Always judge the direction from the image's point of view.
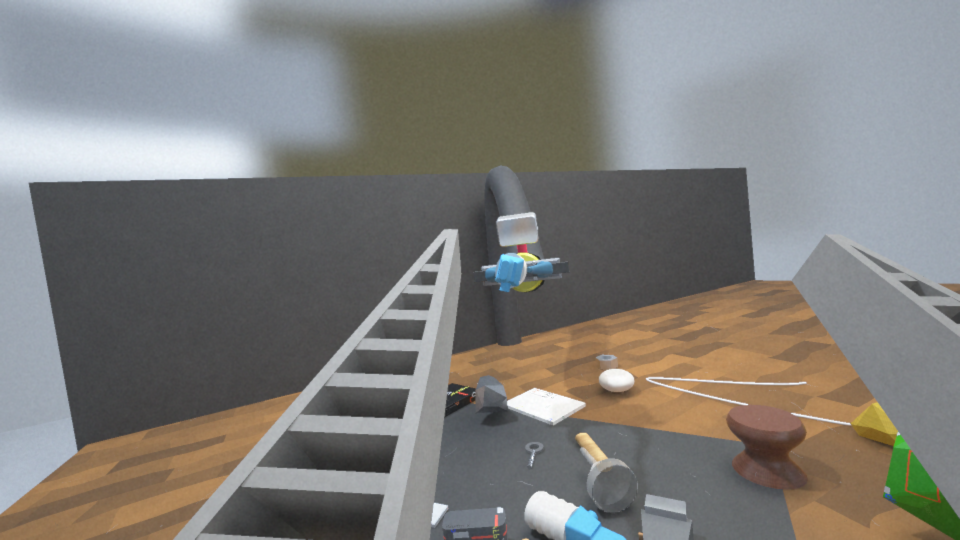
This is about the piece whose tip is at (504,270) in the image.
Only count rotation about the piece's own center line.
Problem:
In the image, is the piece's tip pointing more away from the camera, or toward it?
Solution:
toward
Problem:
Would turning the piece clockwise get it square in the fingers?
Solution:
no
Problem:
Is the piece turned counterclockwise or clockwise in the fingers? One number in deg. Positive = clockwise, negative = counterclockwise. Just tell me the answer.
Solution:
19.2
